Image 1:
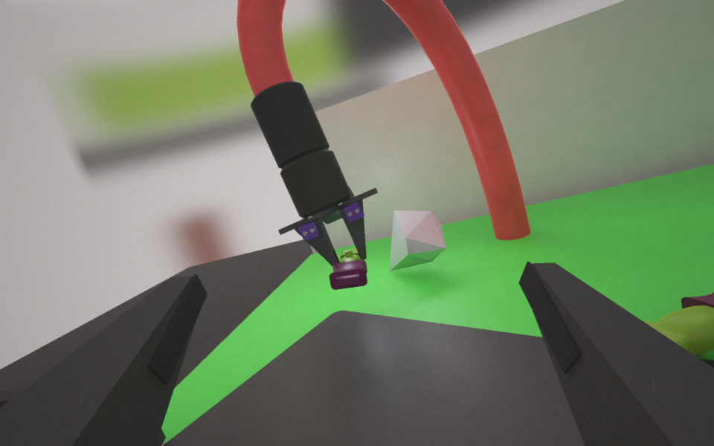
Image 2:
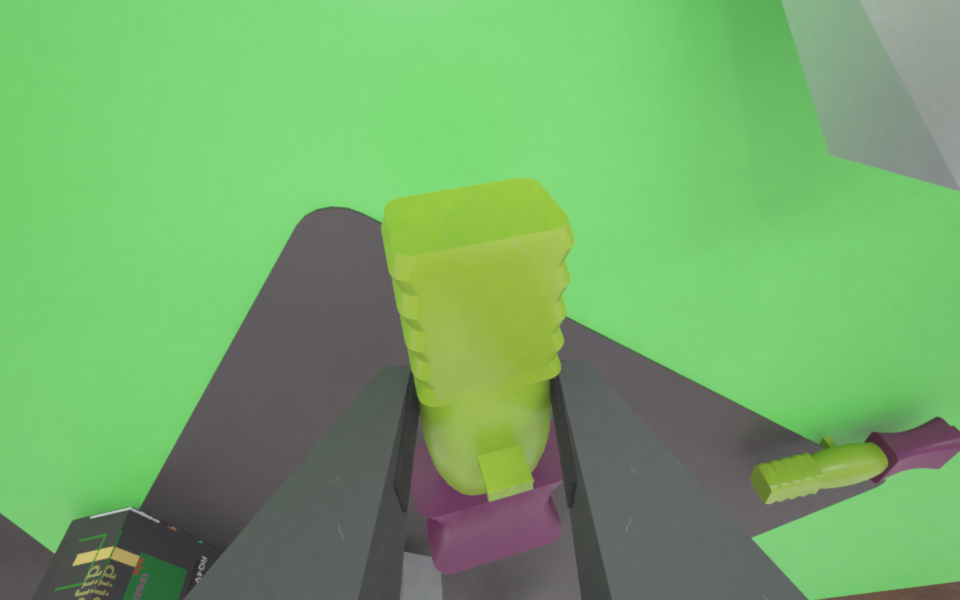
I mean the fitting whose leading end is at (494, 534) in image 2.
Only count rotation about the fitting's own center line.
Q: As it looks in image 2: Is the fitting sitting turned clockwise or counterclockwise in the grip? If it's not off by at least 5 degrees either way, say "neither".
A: counterclockwise
